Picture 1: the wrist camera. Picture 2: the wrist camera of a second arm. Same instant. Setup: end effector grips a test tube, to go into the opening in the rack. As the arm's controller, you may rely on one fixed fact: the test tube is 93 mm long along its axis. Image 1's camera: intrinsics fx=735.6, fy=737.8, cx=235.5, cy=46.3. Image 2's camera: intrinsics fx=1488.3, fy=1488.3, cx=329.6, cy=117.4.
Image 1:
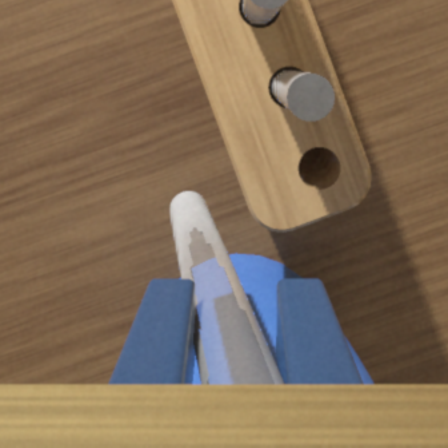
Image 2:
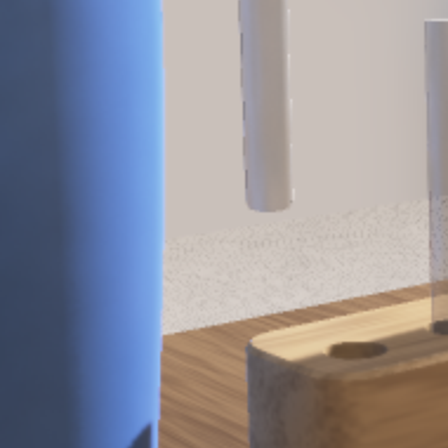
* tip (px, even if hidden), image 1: [188, 209]
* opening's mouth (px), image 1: [319, 168]
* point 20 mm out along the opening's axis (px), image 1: [329, 181]
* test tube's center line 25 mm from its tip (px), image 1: [197, 239]
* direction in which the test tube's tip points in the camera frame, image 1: [-0.13, 0.00, 0.99]
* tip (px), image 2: [269, 205]
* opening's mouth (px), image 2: [355, 350]
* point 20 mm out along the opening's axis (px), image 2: [351, 226]
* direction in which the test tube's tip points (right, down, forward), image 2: [0.02, 0.97, 0.25]
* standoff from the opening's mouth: 19 mm
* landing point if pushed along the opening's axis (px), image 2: [273, 309]
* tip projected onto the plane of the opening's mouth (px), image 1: [193, 194]
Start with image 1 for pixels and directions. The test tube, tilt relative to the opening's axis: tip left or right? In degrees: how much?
left, 7.6°
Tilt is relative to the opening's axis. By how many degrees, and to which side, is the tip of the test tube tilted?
7.6° to the left
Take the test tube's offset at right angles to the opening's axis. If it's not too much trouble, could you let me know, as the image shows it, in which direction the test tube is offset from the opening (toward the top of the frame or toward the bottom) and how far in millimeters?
Toward the bottom of the frame, 6 mm
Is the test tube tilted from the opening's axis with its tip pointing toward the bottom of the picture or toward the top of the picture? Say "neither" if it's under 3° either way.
neither
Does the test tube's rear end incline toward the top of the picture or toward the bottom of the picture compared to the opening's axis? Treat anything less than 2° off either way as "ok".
ok
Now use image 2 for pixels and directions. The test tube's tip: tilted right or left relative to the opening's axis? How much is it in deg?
left, 0.6°
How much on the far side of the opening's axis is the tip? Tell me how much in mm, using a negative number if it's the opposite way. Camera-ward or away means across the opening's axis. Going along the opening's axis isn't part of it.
28
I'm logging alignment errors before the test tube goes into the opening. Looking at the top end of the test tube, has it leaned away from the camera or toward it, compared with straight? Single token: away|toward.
toward
